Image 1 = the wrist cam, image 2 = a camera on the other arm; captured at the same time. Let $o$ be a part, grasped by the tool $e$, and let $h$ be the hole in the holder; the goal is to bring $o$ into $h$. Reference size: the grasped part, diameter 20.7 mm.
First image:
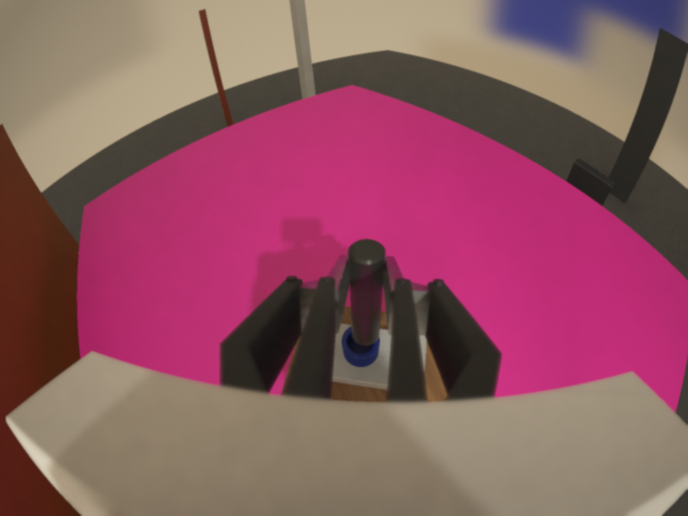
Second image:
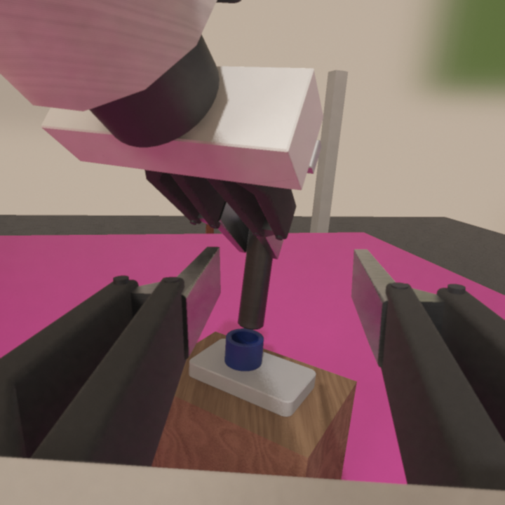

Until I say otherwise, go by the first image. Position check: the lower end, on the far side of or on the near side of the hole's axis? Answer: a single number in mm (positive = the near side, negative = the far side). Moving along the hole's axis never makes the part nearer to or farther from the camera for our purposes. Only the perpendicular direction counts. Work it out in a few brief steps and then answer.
The first image: lower end at (365, 334), hole at (360, 340)
The second image: lower end at (250, 325), hole at (245, 336)
Let g be the gap along the axis, d the offset away from the first image's camera, and s the offset to the right in the first image
s ≈ 3.9 mm
In the first image it looks 4.1 mm out along the axis: 0.41 g + 0.91 d - 0.02 s = 4.1
In the second image it looks 8.9 mm out along the axis: 0.89 g + 0.44 d - 0.15 s = 8.9
Solving: g = 10.8 mm, d = -0.3 mm
Final answer: 0.3
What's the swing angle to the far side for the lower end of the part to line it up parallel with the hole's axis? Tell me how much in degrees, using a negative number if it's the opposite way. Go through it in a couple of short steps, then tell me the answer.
If it were straight, the part would be seen about 25° from end-on
It's seen about 32° from end-on
Its upper end leans 32 - 25 = 7° to the far side, so its lower end points to the near side
Final answer: 7
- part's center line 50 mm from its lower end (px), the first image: (366, 291)
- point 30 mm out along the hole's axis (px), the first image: (360, 322)
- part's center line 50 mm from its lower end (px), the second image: (258, 262)
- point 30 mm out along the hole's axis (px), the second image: (247, 301)
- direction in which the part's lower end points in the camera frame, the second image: [-0.12, 0.98, 0.17]
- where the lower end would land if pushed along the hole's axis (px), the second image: (249, 338)
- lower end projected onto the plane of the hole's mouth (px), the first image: (365, 340)
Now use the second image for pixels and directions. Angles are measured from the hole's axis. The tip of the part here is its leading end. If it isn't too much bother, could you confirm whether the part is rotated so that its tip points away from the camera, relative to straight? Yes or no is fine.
No
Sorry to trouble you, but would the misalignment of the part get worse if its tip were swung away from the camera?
No
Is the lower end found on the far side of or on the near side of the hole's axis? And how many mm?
near side, 1.6 mm
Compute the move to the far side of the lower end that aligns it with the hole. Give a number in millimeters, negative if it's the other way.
1.6
